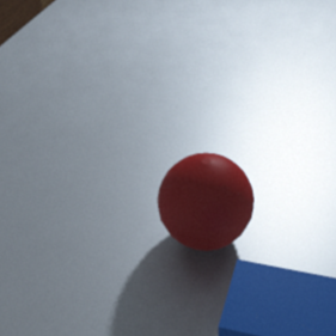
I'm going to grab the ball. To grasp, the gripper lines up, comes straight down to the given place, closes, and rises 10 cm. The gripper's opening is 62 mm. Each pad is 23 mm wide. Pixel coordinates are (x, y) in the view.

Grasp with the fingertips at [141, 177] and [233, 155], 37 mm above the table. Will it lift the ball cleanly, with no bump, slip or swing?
No
